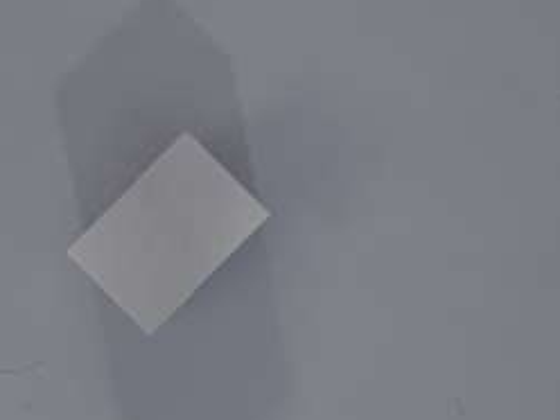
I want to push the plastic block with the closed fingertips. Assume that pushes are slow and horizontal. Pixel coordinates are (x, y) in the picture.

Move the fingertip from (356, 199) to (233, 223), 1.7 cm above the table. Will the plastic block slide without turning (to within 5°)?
Yes
